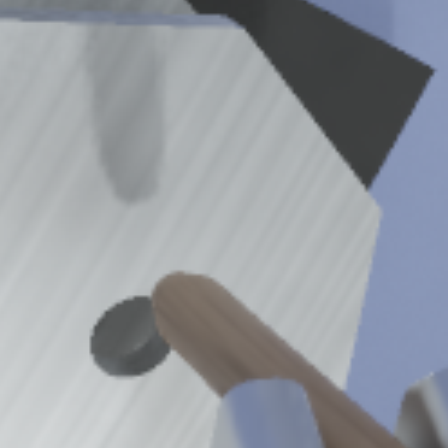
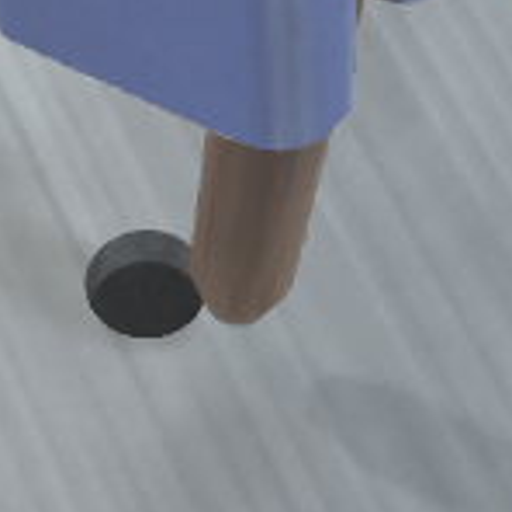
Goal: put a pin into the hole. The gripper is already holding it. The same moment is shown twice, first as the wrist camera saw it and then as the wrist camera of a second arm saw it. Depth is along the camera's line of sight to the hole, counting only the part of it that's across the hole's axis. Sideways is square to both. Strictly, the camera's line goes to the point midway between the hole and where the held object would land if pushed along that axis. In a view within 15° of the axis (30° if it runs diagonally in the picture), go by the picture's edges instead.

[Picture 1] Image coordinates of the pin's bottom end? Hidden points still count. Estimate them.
(175, 295)
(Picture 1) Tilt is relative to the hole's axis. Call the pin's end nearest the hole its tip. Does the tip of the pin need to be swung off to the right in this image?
Yes.
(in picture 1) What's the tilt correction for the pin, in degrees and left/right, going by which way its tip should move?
2° right
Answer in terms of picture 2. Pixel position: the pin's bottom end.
(237, 294)
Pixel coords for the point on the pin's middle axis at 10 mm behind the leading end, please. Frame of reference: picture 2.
(252, 212)
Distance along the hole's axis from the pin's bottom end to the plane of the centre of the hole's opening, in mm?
8 mm
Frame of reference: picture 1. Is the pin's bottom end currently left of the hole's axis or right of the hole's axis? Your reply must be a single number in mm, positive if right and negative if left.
5
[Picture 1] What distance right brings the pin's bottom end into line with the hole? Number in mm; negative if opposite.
-5
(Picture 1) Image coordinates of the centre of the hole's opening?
(133, 337)
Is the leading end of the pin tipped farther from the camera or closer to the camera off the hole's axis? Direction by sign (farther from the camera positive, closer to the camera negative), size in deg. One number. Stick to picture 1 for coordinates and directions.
3
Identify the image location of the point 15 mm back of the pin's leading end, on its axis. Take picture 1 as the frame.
(247, 364)
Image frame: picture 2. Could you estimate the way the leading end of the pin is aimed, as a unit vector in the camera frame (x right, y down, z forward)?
[-0.05, 0.32, 0.95]
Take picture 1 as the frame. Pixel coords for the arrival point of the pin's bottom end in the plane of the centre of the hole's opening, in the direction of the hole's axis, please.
(144, 259)
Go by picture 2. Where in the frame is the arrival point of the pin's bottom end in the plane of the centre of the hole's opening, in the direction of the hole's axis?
(233, 352)
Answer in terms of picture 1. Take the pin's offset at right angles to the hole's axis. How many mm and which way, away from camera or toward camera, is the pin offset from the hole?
6 mm toward the camera.
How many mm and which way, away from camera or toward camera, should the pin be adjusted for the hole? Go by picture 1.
6 mm away from the camera.
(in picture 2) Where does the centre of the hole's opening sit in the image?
(146, 283)
